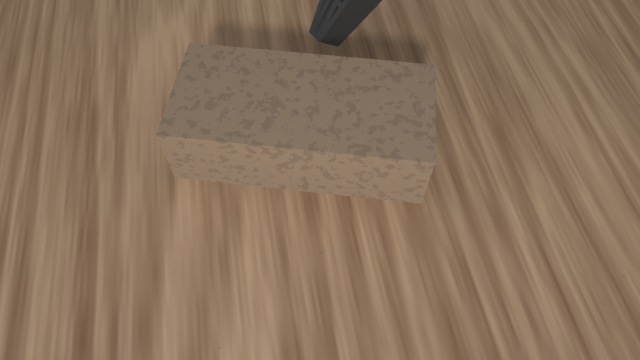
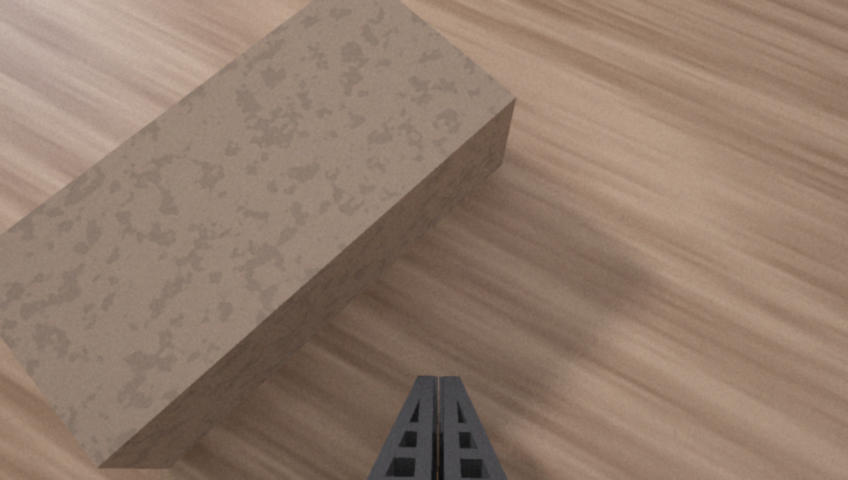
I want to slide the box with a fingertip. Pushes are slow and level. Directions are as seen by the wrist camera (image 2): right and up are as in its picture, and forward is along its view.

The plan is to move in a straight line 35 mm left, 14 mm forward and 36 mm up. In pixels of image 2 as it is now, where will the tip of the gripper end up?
[294, 245]

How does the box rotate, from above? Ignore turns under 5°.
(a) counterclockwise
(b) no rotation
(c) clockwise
b
